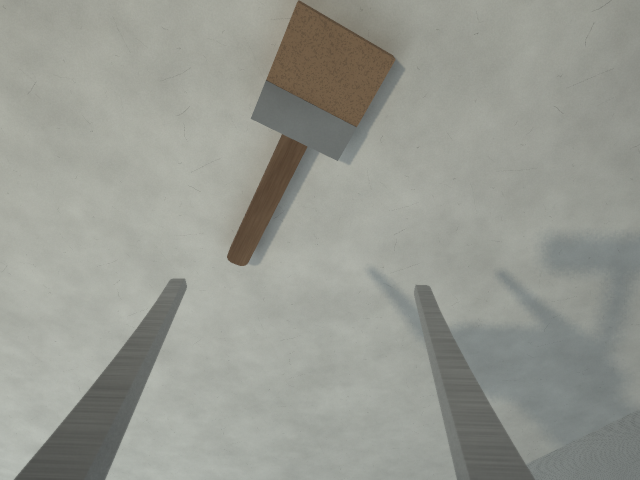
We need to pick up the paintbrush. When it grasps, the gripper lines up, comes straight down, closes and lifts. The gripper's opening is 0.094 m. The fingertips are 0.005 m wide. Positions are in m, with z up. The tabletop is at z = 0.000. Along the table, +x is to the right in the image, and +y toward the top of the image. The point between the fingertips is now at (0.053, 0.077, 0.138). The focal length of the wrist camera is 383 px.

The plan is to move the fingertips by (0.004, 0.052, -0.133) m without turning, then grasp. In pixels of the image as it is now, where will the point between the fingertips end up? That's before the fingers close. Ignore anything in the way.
(318, 74)

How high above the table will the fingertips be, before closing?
0.005 m

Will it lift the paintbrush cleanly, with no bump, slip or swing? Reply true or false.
true

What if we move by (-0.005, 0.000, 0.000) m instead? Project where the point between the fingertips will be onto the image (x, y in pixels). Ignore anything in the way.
(287, 285)

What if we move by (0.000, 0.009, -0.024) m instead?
(303, 233)

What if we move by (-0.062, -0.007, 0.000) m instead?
(154, 295)

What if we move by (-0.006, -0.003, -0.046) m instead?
(293, 228)
